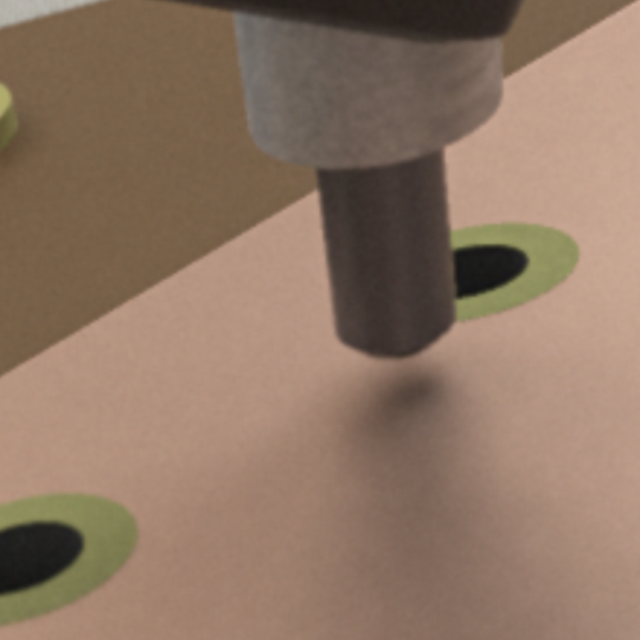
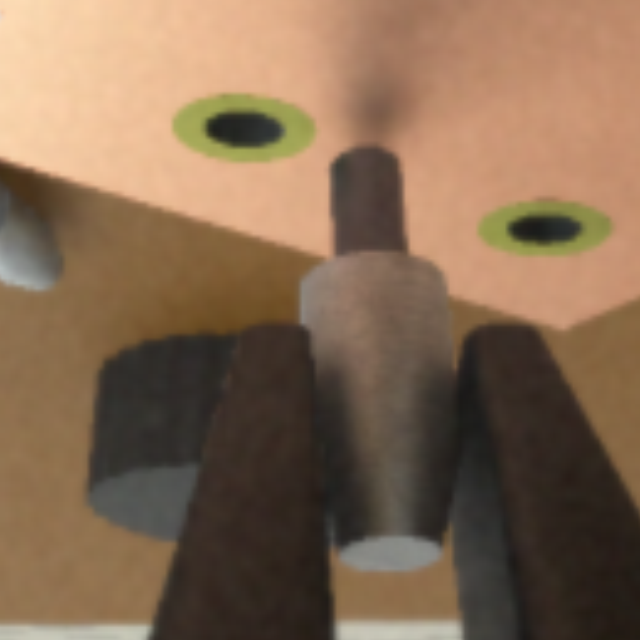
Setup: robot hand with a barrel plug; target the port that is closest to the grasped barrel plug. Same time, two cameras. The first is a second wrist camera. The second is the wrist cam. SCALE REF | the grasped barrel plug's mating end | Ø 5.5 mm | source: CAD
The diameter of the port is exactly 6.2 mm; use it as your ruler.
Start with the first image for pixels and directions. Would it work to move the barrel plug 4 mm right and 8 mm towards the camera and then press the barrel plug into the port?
No. That move goes the wrong way. Tilt the barrel plug's back end 4° left and 6° away from the camera, pivoting on its tip. Move the barrel plug 4 mm right and 8 mm away from the camera. Then push it straight in.
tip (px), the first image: (396, 337)
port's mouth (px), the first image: (464, 272)
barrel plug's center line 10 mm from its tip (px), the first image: (376, 130)
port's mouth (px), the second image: (243, 129)
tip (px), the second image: (364, 158)
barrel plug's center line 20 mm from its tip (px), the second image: (380, 399)
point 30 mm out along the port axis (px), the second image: (219, 515)
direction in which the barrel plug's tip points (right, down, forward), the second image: [0.00, -0.88, 0.47]
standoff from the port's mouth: 1 mm
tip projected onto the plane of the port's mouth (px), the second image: (364, 142)
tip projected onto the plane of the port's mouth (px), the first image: (401, 363)
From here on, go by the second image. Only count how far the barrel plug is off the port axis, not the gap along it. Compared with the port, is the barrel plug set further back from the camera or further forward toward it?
Further back
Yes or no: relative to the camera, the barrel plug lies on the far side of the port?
Yes
